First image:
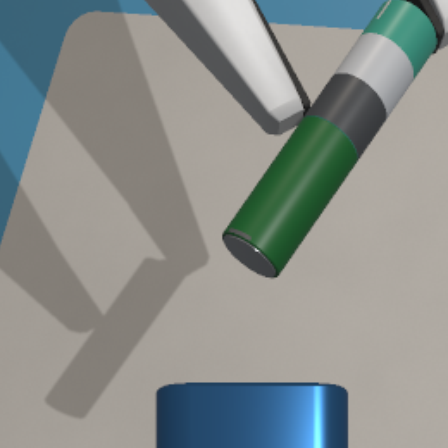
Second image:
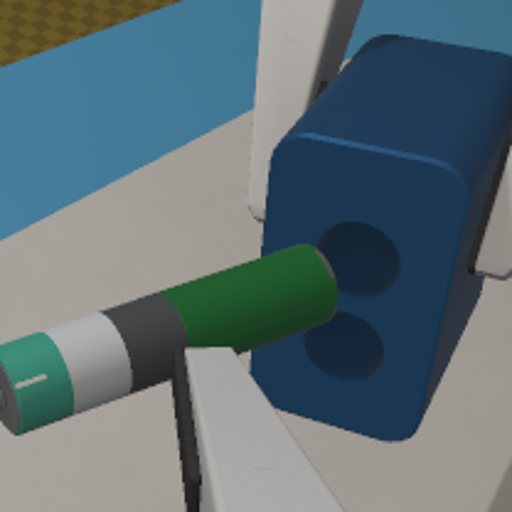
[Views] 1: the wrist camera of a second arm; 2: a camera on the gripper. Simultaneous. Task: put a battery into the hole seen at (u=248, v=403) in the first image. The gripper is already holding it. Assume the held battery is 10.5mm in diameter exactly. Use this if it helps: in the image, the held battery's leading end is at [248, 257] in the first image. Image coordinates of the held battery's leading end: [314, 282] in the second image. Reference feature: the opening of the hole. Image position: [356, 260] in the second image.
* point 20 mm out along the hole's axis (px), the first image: [248, 280]
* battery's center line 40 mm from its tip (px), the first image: [394, 47]
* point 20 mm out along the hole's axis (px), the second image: [310, 333]
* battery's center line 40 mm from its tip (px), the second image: [31, 382]
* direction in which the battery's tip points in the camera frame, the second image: [0.88, -0.32, 0.34]
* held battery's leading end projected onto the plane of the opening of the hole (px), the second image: [364, 209]
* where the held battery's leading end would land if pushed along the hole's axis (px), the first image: [248, 394]

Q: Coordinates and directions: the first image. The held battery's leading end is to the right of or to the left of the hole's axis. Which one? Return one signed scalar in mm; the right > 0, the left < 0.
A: 0.1

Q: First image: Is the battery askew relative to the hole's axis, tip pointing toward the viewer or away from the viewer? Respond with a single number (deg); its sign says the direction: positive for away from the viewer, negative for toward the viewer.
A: -1.5

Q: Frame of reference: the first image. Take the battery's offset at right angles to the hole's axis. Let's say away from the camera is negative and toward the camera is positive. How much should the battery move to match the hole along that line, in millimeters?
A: -8.3 mm

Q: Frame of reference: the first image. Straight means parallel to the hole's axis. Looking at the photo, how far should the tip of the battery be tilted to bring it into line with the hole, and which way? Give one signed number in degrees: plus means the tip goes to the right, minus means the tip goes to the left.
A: 34.1°

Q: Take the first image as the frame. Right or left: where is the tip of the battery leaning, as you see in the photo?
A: left

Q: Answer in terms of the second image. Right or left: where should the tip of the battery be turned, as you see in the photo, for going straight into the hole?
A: left
